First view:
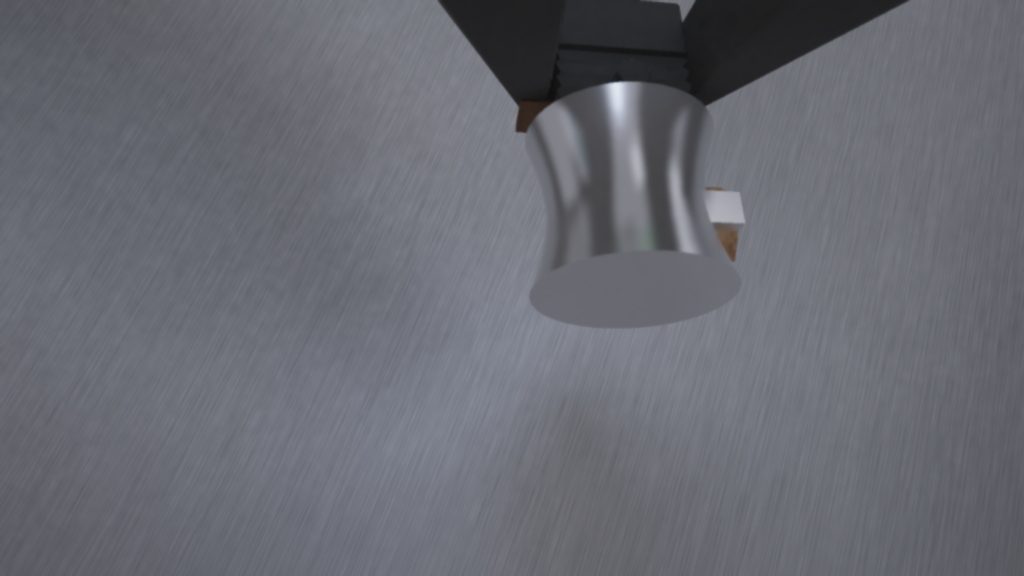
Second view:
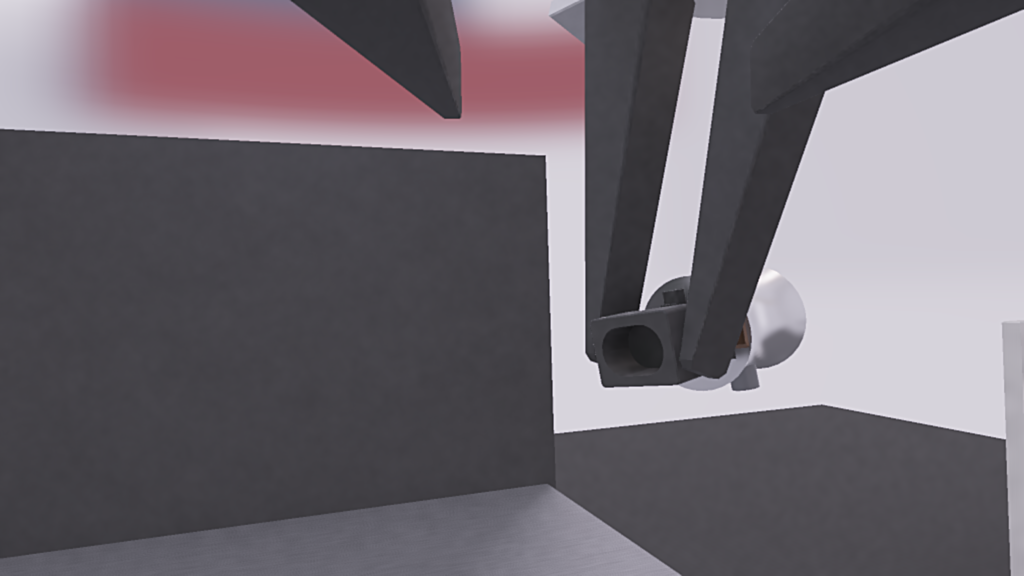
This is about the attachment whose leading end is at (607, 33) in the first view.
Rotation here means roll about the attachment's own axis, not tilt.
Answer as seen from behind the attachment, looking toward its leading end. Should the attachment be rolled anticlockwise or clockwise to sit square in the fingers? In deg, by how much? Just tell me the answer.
6.7 deg anticlockwise

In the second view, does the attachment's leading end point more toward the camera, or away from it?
Toward

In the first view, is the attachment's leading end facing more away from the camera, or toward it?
Away

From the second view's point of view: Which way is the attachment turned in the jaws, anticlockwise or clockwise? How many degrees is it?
6.7 deg anticlockwise
